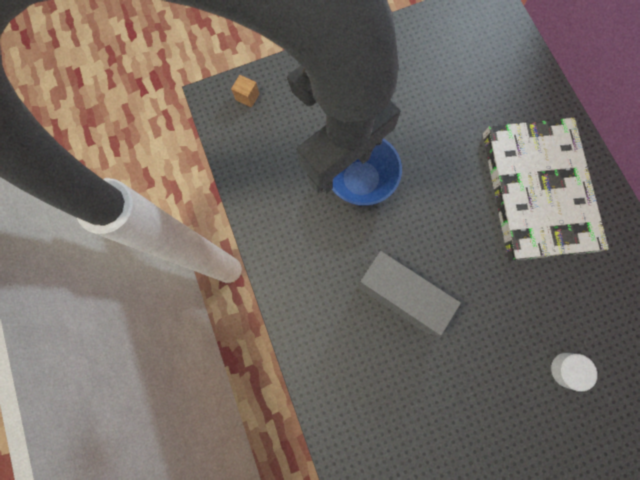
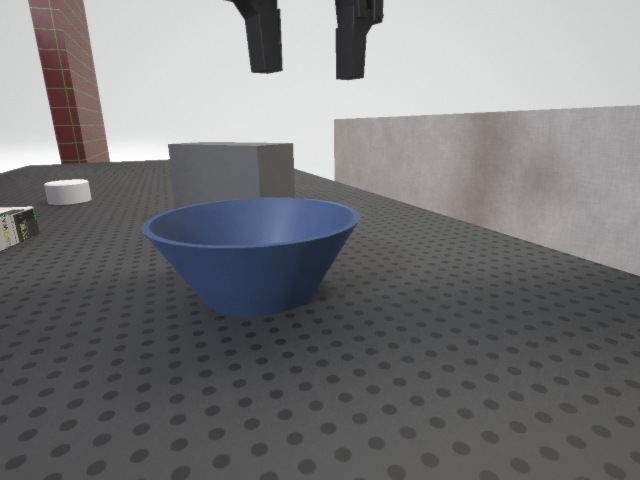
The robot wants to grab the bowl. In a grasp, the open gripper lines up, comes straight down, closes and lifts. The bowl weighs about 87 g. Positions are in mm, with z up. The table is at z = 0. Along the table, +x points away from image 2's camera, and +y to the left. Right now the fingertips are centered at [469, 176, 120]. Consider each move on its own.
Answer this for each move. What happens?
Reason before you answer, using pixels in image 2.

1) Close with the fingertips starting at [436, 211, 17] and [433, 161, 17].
Open fingertips: [253, 260] and [341, 261]
Their height above the table: 17 mm
Way in: a finger hits the bowl at [350, 212].
Answer: A finger hits the bowl on the way in.

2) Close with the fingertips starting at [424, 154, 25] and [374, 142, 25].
Open fingertips: [355, 253] and [392, 291]
Their height above the table: 25 mm
Way in: a finger hits the bowl at [360, 218].
Answer: A finger hits the bowl on the way in.
